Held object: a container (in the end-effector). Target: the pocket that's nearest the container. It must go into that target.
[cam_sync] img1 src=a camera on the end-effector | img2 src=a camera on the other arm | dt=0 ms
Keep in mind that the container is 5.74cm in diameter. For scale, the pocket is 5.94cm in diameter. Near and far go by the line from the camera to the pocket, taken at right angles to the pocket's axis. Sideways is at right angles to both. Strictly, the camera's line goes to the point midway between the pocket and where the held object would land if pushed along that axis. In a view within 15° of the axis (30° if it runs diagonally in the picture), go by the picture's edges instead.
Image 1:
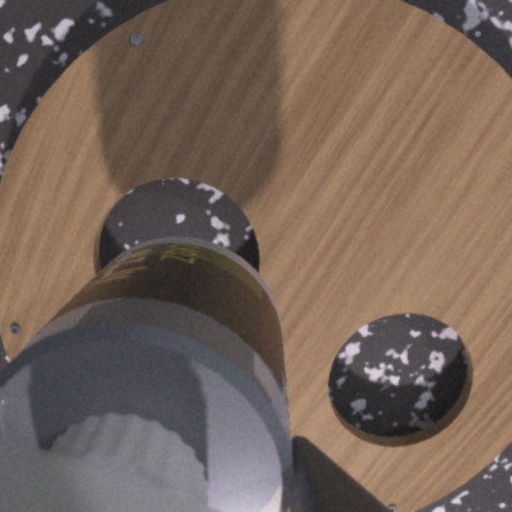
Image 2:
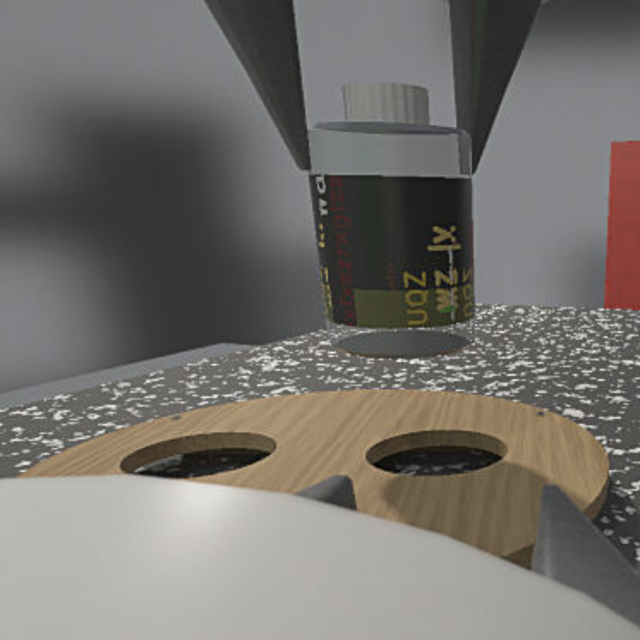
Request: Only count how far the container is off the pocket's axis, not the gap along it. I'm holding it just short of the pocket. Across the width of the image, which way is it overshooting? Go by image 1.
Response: To the right.
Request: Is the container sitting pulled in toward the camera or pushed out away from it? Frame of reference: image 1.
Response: Pushed out away from the camera, 5.9 mm.
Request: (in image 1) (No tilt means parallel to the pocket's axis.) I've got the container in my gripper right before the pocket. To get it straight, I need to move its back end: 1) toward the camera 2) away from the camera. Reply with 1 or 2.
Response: 2
